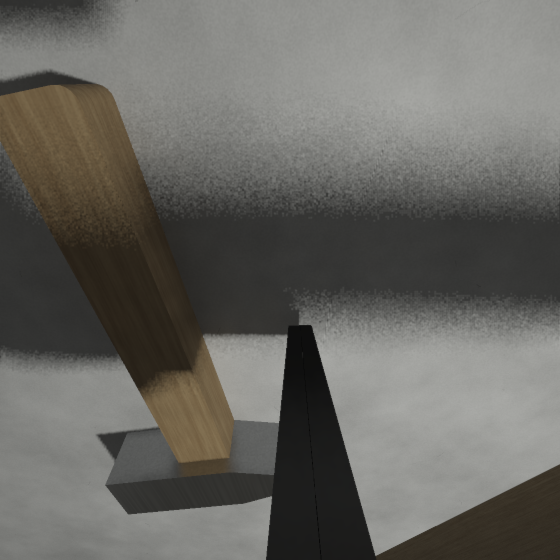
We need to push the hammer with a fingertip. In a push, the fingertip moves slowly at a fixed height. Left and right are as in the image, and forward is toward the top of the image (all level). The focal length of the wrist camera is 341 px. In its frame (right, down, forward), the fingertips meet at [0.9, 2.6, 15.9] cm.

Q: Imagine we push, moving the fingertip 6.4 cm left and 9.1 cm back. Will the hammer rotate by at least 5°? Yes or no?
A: Yes

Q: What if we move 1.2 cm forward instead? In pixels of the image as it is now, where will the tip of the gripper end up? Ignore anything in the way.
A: [300, 314]

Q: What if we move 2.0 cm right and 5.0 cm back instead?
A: [333, 407]

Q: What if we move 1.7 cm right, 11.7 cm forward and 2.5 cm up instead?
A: [394, 9]
